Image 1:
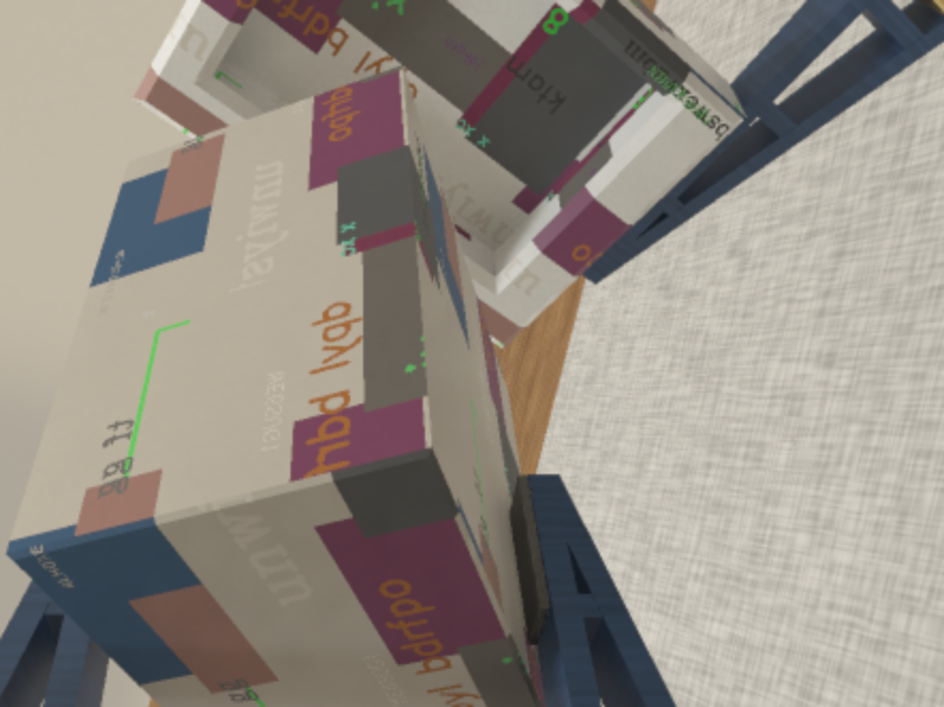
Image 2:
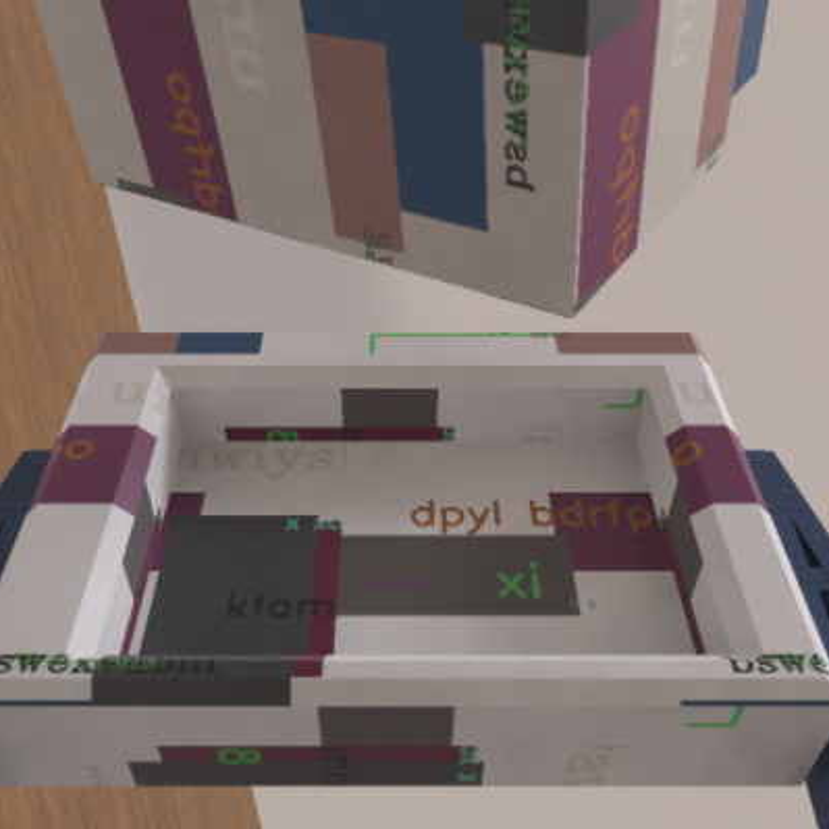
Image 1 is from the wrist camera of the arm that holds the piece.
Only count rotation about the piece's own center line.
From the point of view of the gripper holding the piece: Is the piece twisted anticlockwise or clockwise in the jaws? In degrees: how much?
21° anticlockwise

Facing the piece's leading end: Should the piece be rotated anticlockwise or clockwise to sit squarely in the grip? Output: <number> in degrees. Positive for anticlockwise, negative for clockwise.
21

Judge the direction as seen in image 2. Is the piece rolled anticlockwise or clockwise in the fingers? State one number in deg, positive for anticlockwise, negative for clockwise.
21
